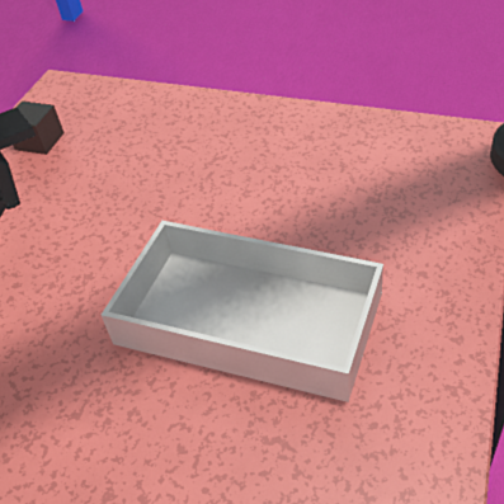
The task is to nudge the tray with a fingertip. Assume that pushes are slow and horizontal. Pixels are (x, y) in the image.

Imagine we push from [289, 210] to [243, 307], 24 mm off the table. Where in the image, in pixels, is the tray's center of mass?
[249, 309]

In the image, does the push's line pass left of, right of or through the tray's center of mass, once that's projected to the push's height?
Through it

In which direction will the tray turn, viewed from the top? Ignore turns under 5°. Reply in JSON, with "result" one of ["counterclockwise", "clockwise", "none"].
{"result": "none"}
